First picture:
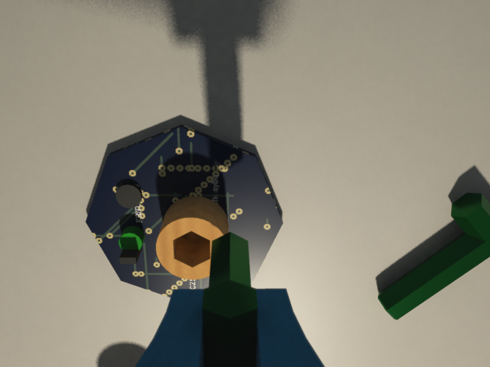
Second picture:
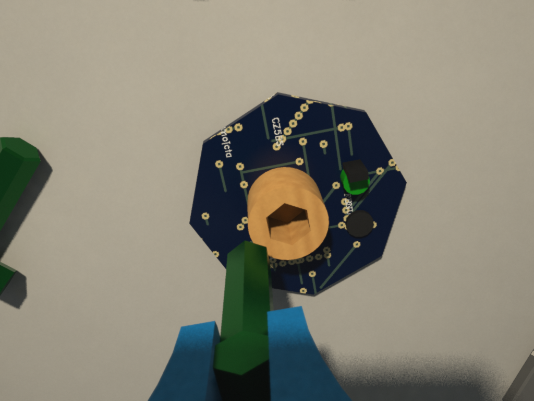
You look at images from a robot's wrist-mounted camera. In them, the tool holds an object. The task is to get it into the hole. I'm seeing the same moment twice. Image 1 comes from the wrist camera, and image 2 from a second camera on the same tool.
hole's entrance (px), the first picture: (191, 249)
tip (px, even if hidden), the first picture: (230, 248)
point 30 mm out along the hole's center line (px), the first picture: (177, 331)
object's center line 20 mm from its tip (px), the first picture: (229, 301)
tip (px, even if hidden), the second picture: (249, 258)
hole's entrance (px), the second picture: (288, 224)
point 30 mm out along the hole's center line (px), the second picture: (303, 303)
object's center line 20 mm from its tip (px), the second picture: (248, 314)
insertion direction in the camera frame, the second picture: [-0.05, -0.39, 0.92]
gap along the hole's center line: 5.5 mm
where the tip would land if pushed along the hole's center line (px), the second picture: (248, 246)
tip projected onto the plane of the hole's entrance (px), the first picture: (230, 237)
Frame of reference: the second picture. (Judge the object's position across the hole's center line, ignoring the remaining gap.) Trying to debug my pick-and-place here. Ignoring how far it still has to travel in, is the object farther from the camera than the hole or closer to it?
Farther
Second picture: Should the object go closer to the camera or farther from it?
Closer
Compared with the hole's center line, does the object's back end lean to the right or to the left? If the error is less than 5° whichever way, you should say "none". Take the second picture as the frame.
none
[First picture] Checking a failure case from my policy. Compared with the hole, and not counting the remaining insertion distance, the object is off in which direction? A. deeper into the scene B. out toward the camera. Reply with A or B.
B
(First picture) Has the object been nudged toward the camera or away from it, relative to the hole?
Toward it
